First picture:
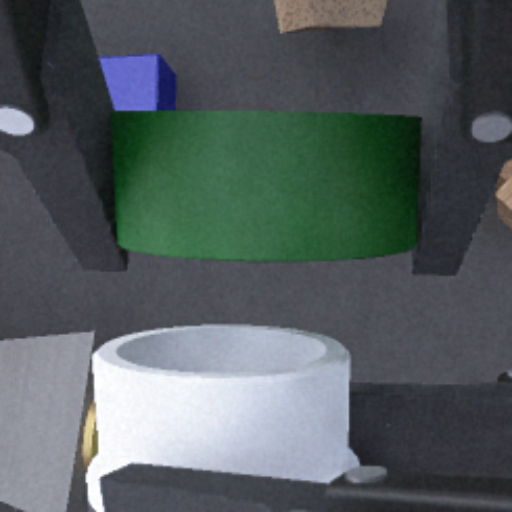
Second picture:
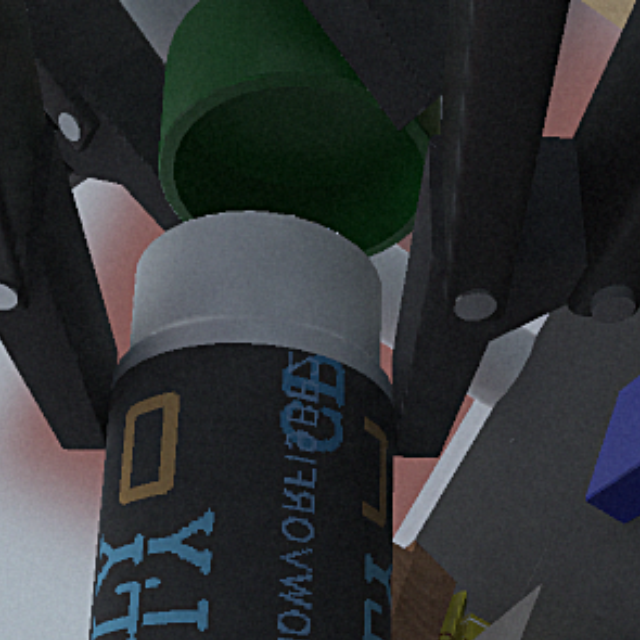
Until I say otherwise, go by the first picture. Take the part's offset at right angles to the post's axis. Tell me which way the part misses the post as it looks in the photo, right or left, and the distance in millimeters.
Right, 7.1 millimeters

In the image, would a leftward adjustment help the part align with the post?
Yes

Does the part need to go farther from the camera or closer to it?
Closer to the camera, by 2.0 mm.

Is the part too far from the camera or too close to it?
Too far from the camera, by 2.0 mm.
